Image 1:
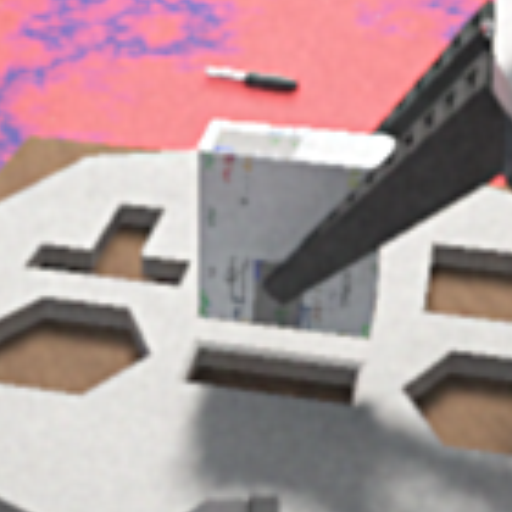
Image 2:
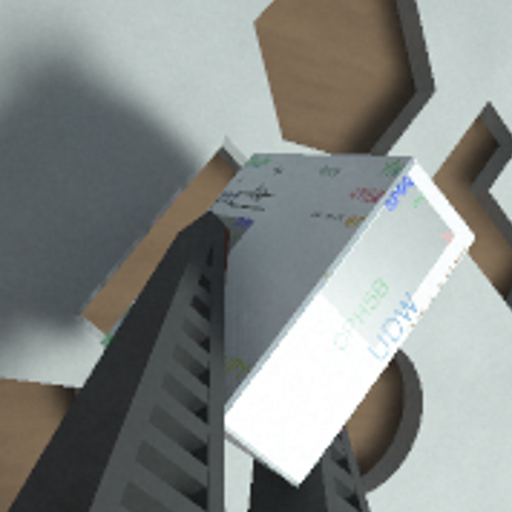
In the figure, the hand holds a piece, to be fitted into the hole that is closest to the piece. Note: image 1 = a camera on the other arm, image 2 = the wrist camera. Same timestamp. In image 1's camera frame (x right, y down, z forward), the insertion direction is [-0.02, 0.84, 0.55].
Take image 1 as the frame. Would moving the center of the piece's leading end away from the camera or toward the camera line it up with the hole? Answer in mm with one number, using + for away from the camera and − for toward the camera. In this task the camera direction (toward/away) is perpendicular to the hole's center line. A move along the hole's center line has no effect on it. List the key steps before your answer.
Image 1: leading end at [287, 312], hole at [272, 371]
Image 2: leading end at [208, 275], hole at [185, 257]
Let g be the gap along the axis, d the offset away from image 1's camera, and s the offset to the right in image 1
s ≈ 3.2 mm
In image 1 it looks 15.2 mm out along the axis: 0.82 g + 0.57 d = 15.2
In image 2 it looks 4.8 mm out along the axis: 0.42 g + 0.87 d - 0.27 s = 4.8
Solving: g = 21.1 mm, d = -3.7 mm
Answer: 3.7
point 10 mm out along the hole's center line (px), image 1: [274, 340]
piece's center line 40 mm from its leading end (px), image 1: [295, 170]
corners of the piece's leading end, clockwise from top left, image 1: [212, 287], [374, 307], [368, 339], [199, 318]
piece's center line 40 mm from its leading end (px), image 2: [329, 313]
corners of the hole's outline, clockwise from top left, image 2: [225, 145], [279, 204], [147, 369], [83, 315]
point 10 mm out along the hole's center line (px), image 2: [206, 263]
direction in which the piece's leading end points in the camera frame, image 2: [-0.51, -0.13, 0.85]
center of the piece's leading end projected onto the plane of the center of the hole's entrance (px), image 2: [164, 261]
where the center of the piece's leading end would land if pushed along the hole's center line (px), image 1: [284, 379]
